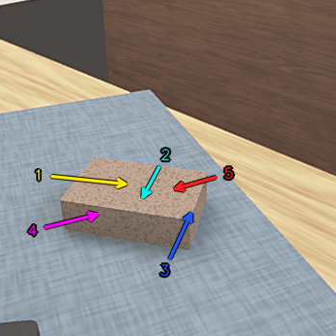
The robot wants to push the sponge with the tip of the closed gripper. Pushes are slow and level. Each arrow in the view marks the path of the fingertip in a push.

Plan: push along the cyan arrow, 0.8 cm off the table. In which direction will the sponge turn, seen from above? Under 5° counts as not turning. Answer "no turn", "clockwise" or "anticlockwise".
no turn

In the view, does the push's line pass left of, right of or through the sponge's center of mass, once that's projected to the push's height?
Through it

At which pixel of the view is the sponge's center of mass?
(137, 199)

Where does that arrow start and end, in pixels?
From (159, 167) to (143, 196)
